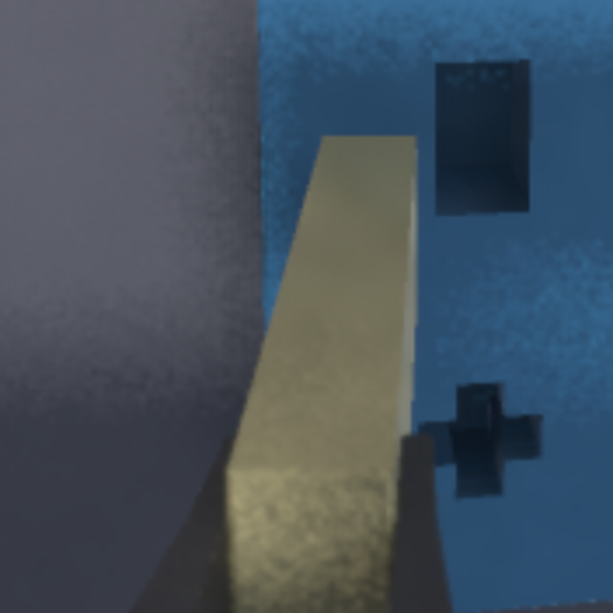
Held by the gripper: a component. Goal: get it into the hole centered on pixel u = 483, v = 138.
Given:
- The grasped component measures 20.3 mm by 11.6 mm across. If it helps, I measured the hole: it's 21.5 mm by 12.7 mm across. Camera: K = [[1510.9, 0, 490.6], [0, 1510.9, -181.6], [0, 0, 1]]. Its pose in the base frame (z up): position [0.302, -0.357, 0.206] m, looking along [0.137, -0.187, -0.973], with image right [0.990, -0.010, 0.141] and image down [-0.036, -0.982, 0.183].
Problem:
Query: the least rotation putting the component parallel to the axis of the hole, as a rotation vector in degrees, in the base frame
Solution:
[7, 6, 0]

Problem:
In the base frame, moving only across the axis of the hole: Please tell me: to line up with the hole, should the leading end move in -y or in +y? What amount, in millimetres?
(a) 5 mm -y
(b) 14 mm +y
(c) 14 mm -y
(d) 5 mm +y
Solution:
d

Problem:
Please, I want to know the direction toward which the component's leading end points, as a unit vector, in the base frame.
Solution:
[0.11, -0.12, -0.99]

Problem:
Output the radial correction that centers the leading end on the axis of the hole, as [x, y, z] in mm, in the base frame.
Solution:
[15.7, 4.7, 0.0]

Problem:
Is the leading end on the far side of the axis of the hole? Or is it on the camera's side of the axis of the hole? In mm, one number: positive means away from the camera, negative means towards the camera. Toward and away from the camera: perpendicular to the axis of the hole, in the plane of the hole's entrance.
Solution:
1

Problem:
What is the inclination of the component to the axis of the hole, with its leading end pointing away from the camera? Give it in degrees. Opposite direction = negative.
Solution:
7.8

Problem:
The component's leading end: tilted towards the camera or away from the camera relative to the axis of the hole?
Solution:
Away

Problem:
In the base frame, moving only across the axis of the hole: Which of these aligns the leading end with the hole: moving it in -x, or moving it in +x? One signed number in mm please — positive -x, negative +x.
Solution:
-16

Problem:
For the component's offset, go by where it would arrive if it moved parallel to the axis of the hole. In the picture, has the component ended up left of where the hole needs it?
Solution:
Yes

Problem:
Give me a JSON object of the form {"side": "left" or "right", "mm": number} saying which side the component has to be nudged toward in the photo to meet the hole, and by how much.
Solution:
{"side": "right", "mm": 16}

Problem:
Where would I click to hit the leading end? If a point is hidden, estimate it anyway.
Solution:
[370, 214]

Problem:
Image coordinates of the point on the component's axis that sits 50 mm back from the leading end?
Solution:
[343, 395]

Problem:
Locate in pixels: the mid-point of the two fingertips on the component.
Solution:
[330, 509]

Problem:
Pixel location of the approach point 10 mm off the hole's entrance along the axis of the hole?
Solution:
[493, 169]

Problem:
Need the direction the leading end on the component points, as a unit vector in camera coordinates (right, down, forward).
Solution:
[-0.03, -0.07, 1.00]

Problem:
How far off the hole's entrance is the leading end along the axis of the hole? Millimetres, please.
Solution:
10 mm

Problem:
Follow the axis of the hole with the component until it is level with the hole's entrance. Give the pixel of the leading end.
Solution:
[365, 180]

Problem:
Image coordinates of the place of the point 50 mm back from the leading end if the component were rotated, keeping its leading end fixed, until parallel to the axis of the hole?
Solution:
[404, 450]
